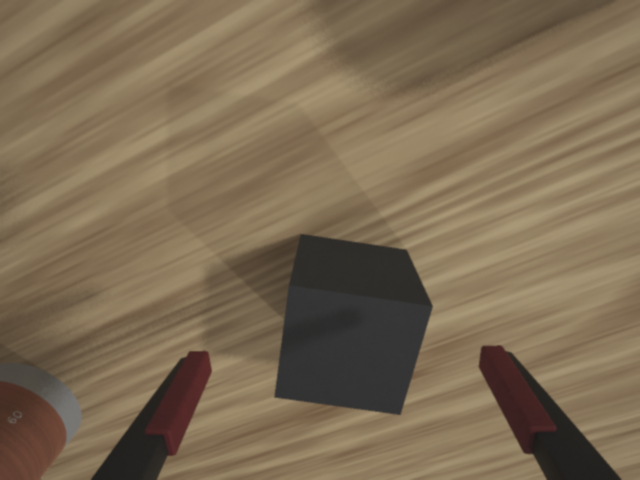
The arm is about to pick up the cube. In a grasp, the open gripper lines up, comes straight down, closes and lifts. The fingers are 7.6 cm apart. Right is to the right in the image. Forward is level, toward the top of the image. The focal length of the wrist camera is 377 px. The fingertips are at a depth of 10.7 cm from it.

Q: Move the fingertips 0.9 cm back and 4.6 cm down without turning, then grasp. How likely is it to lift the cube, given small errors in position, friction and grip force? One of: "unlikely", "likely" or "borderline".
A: likely

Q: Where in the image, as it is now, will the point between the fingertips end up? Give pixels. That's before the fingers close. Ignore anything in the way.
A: (339, 302)

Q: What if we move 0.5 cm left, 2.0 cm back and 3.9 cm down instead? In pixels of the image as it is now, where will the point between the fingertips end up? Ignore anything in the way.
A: (327, 334)

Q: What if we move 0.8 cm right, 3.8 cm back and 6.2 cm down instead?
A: (355, 337)

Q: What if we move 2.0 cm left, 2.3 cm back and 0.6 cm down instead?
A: (278, 404)

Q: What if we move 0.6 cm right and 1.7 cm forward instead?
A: (368, 308)

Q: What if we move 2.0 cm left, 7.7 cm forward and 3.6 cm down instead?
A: (278, 67)

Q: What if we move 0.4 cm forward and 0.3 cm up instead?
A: (343, 353)

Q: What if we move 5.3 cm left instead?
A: (160, 354)

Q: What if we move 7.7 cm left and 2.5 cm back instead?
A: (95, 418)
